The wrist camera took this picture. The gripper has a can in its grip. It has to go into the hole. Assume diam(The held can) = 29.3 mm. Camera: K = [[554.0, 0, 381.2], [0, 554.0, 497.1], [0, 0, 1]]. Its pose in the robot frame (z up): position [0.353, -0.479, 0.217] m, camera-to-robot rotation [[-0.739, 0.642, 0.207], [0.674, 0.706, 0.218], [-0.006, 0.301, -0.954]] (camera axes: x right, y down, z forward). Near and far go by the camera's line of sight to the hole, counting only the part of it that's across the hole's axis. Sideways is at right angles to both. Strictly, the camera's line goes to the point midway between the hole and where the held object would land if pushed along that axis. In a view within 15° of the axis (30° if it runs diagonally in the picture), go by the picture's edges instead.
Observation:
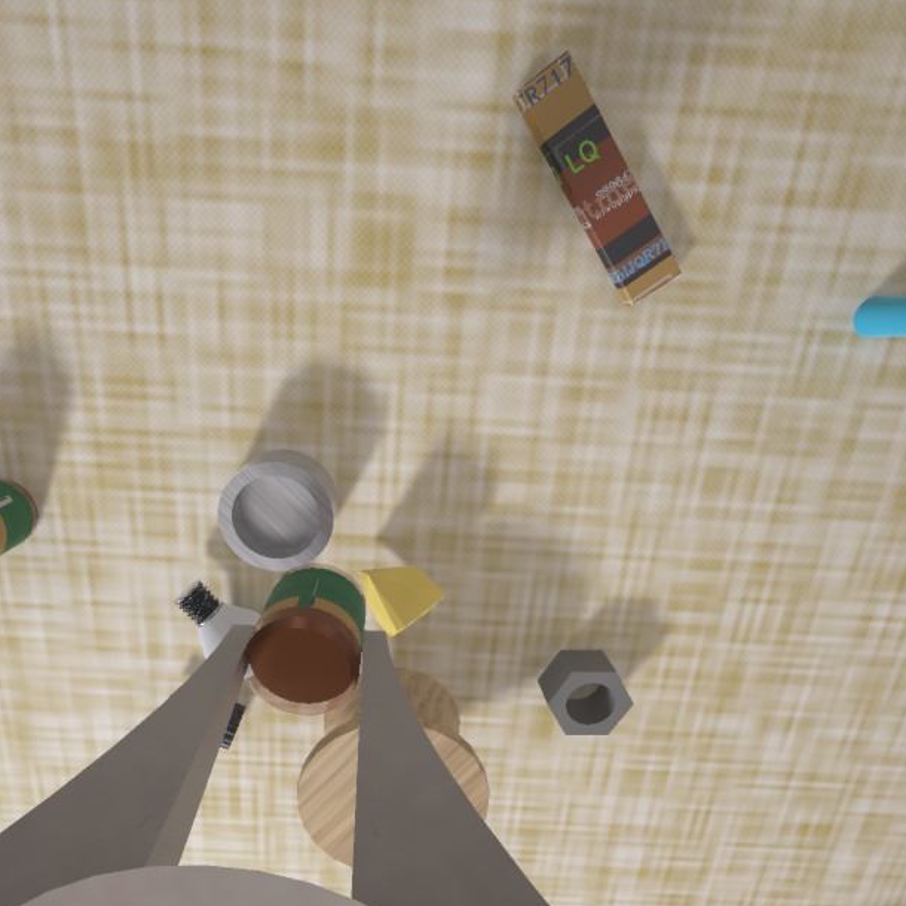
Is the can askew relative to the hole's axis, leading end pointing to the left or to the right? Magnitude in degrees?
Right, 1°
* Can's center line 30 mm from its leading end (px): (302, 662)

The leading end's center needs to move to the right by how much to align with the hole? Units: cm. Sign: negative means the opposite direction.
-2.38

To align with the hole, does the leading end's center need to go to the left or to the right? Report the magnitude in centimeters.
Left, 2.38 cm
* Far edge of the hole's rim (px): (262, 555)

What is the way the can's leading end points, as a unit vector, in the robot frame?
[-0.03, 0.00, -1.00]

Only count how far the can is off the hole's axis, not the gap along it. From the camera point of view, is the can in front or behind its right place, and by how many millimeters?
Behind, 3.2 mm

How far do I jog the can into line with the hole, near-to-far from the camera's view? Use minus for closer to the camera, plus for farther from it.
-3.2 mm
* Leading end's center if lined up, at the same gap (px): (247, 568)

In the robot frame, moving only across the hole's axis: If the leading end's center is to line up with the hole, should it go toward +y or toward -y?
-y

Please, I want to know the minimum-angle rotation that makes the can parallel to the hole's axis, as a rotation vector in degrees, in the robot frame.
[0, -2, 0]
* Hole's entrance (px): (275, 518)
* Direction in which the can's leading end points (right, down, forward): [0.03, -0.32, 0.95]
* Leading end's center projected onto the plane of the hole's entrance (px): (332, 547)
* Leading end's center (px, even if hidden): (318, 603)

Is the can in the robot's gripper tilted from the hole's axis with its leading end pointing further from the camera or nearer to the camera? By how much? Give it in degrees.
Nearer, 1°
